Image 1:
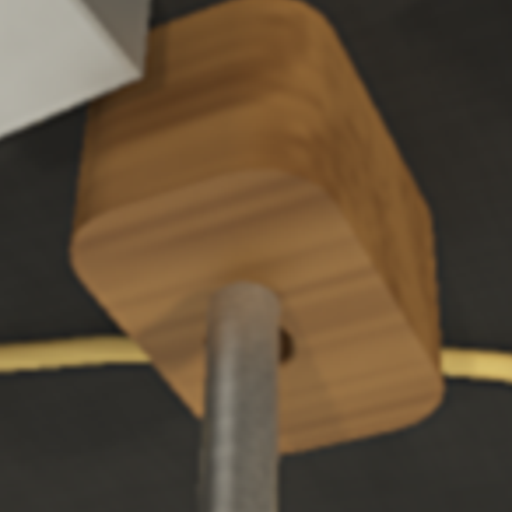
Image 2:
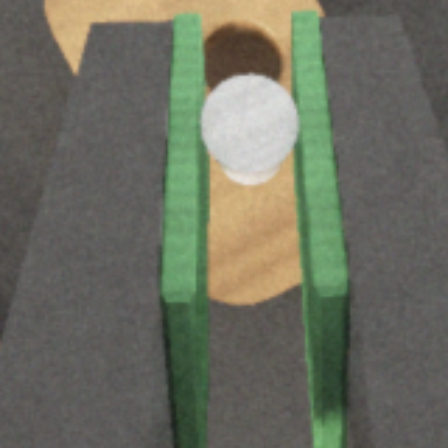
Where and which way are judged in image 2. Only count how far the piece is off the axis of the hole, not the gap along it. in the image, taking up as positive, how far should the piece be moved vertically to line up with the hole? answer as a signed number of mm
+10.9 mm

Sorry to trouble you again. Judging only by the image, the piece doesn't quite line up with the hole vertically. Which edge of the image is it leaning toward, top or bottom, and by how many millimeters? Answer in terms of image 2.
Bottom, 10.9 mm

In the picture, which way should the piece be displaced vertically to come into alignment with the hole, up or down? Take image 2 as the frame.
Up

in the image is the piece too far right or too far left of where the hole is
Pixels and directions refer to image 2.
too far right

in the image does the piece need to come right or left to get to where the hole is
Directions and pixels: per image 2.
left

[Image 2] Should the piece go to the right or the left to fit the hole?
It should go to the left.
